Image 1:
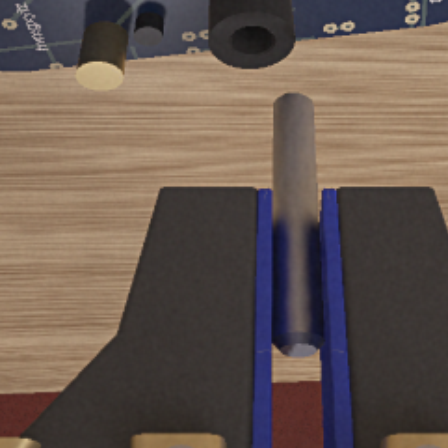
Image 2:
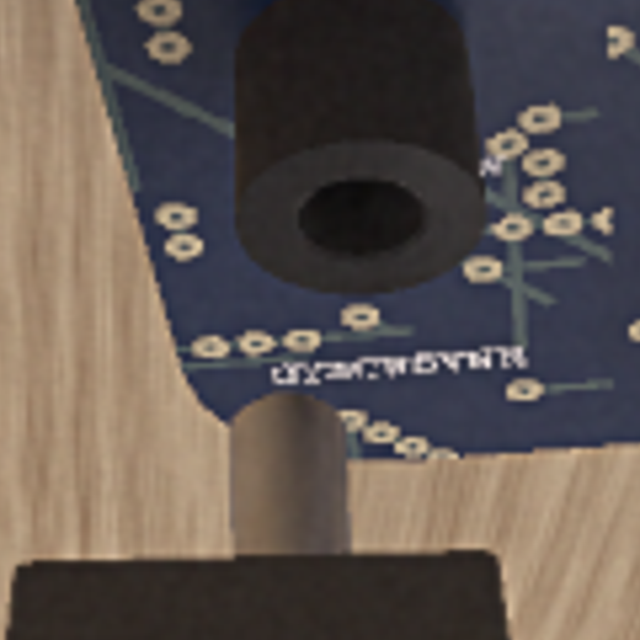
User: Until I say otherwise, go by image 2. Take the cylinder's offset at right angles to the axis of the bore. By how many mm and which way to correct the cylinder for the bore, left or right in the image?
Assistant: 3.5 mm right
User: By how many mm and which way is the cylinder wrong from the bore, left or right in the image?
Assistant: 3.5 mm left
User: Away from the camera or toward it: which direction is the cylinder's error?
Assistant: Away from the camera.
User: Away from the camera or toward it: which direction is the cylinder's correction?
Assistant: Toward the camera.
